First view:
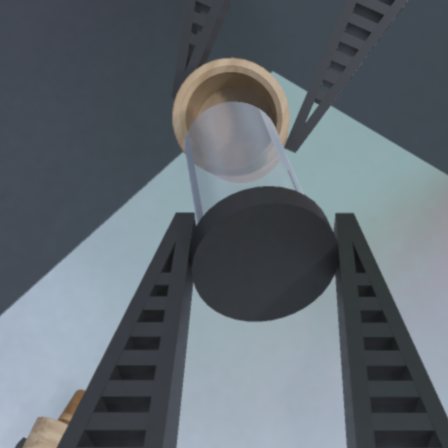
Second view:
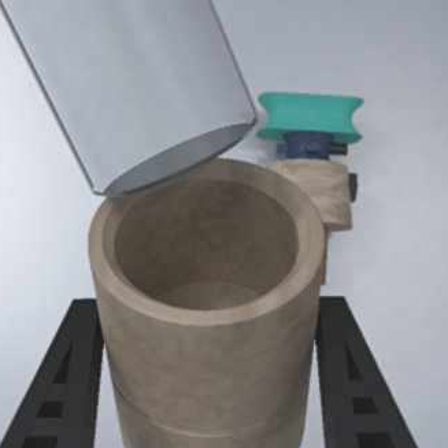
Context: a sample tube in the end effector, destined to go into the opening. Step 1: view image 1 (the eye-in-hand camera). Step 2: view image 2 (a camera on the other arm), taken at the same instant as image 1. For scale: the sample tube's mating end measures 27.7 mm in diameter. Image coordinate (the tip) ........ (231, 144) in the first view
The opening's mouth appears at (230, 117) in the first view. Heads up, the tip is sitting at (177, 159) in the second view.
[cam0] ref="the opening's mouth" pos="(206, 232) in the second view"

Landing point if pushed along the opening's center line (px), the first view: (233, 146)
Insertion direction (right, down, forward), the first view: [-0.01, -0.06, 1.00]
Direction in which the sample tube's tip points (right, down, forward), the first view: [-0.19, -0.58, 0.79]
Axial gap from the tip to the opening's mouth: 7.7 mm
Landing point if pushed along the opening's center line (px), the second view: (179, 197)
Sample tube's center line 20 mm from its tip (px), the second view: (119, 30)
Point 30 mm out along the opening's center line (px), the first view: (222, 100)
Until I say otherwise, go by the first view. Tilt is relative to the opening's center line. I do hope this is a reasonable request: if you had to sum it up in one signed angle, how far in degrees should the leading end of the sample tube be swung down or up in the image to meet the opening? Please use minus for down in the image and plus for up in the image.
-32°
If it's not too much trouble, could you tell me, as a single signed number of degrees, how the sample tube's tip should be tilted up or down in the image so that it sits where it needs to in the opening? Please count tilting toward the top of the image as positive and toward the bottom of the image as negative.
-32°
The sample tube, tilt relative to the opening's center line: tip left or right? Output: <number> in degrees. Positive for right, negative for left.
-11
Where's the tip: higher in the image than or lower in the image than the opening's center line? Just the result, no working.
Lower
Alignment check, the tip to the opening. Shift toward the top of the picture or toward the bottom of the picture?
Up
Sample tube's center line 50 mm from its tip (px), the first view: (259, 241)
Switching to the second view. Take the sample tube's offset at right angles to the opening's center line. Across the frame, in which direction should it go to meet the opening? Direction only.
right
